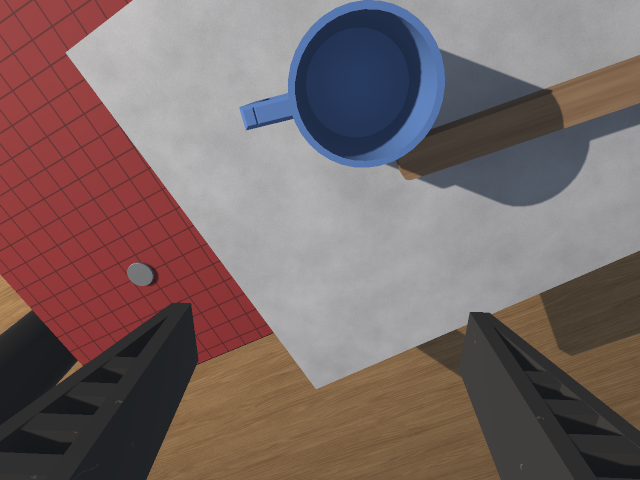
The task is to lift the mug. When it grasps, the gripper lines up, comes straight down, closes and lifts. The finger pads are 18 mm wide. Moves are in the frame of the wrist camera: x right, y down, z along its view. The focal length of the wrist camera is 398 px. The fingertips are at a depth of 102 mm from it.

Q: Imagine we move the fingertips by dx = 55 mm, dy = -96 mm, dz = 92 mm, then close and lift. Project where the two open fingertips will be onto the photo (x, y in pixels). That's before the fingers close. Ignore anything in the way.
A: (366, 94) and (508, 96)

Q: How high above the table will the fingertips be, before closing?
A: 75 mm

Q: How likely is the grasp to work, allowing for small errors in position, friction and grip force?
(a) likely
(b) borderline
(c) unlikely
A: a

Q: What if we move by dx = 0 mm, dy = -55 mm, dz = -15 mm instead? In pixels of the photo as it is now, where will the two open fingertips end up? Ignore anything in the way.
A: (172, 98) and (490, 103)

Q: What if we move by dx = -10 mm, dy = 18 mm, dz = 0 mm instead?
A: (158, 404) and (426, 414)

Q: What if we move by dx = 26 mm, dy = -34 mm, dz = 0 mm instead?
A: (293, 201) and (564, 208)

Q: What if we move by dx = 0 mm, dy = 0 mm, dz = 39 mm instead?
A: (229, 307) and (424, 313)
